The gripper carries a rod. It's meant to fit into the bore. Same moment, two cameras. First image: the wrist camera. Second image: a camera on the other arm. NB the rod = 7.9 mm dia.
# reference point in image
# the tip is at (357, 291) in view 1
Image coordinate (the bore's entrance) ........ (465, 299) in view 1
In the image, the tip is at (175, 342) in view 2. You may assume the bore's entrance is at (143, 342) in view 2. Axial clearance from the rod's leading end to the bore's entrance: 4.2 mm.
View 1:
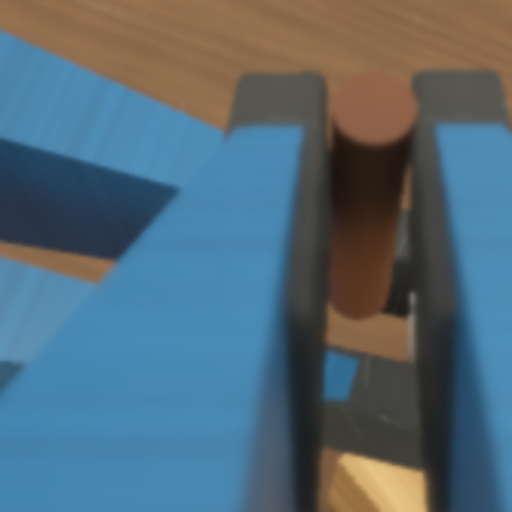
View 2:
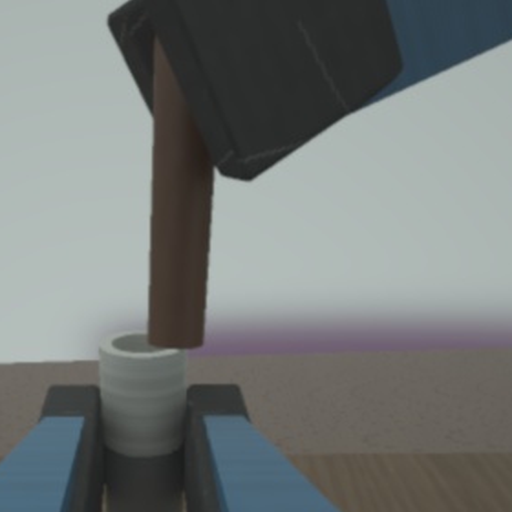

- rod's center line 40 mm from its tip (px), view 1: (372, 122)
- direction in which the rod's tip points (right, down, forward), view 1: [-0.02, 0.44, 0.90]
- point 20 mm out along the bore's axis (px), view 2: (141, 208)
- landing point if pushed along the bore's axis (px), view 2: (175, 371)
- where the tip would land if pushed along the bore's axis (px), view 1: (357, 305)

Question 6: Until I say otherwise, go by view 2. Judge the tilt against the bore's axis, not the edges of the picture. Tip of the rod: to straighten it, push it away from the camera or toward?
Away

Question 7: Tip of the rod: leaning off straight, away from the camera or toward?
Toward

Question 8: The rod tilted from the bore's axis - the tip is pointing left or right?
left

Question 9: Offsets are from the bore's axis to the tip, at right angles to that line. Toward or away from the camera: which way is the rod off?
Toward the camera

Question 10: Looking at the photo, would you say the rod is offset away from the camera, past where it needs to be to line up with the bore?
No
